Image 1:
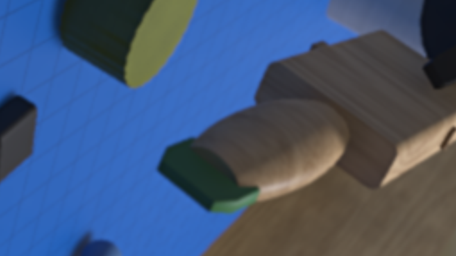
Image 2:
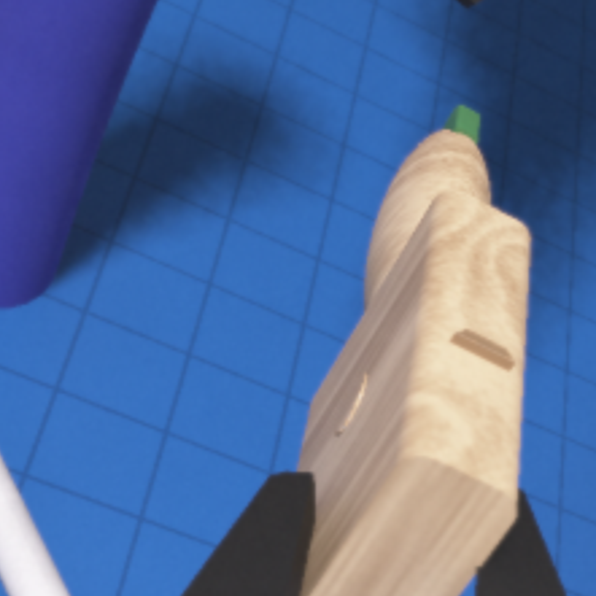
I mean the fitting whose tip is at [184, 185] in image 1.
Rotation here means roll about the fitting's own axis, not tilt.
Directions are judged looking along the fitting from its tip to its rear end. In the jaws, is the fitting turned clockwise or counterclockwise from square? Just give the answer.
counterclockwise
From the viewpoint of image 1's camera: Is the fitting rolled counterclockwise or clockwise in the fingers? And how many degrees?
counterclockwise, 26.7°
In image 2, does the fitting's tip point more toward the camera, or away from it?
away
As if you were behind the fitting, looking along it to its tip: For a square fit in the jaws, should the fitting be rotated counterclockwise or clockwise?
counterclockwise
